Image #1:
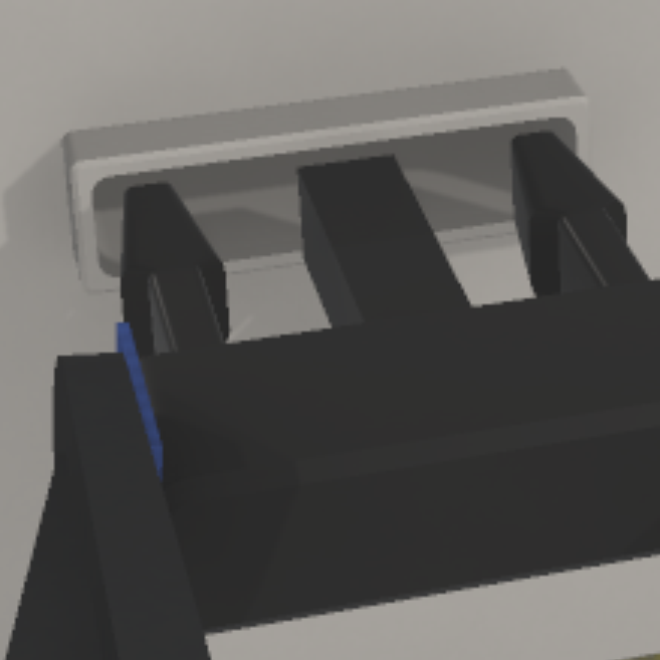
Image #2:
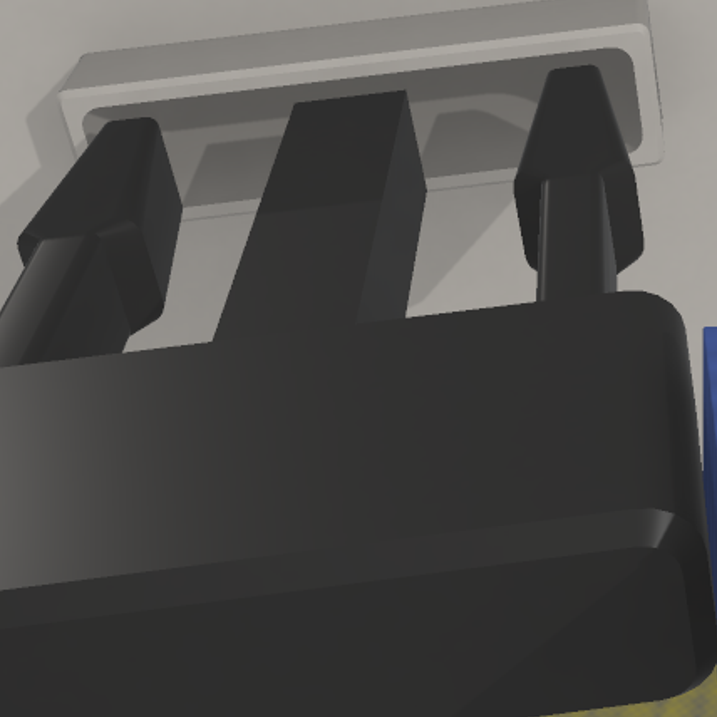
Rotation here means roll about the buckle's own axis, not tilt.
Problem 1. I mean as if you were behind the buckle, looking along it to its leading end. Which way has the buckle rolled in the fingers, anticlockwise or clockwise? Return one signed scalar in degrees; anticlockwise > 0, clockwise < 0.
6
